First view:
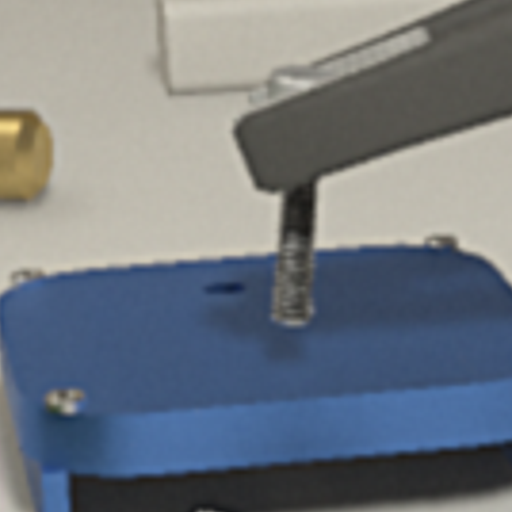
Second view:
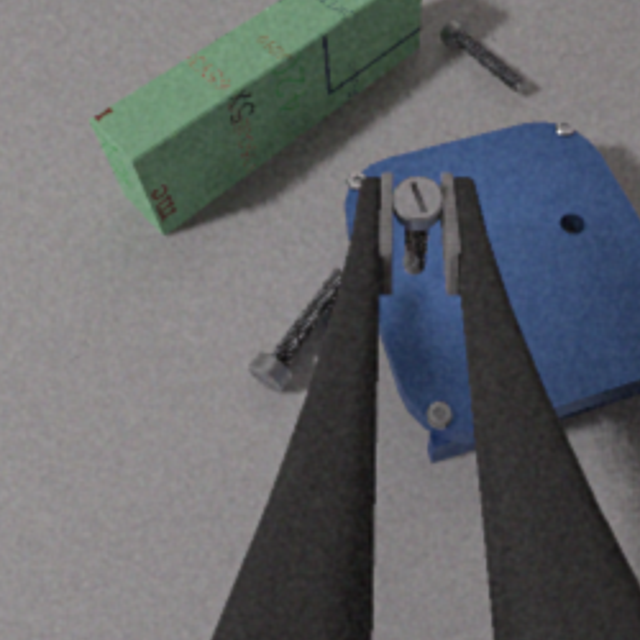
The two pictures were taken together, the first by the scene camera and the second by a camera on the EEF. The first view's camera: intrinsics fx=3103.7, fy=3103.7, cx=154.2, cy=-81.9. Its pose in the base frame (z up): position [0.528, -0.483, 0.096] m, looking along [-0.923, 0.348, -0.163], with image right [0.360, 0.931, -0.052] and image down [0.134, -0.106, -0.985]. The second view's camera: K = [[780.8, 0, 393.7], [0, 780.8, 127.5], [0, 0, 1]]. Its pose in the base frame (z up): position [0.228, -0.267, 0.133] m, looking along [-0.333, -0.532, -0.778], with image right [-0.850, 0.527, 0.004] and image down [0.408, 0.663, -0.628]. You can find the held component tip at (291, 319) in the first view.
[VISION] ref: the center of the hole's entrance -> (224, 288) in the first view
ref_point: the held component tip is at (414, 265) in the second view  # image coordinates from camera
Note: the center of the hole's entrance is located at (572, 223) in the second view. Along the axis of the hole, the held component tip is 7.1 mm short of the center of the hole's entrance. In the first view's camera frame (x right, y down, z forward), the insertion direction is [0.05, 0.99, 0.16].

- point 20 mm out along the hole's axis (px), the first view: (217, 148)
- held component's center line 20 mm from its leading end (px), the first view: (301, 166)
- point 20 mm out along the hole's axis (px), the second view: (588, 175)
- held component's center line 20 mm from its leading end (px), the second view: (416, 225)
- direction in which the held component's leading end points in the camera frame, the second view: [0.00, 0.54, 0.84]
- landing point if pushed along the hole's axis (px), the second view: (413, 280)
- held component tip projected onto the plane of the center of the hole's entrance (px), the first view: (293, 374)
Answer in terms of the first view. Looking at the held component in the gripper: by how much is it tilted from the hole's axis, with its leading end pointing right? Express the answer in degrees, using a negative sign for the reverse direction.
-6
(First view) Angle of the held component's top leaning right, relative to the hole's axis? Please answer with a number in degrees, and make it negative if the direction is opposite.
+6
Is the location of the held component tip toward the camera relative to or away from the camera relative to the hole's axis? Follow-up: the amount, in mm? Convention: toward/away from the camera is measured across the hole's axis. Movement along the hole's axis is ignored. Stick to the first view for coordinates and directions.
toward, 40.0 mm
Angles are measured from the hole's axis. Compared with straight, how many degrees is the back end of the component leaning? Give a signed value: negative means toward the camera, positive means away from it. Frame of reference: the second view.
-6°
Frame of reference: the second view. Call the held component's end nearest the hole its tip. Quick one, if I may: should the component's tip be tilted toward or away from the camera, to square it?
Toward
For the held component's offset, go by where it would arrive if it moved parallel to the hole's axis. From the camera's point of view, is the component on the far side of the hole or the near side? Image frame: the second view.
The near side
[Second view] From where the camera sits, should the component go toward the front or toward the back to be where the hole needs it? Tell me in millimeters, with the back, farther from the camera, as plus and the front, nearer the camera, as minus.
+24.3 mm
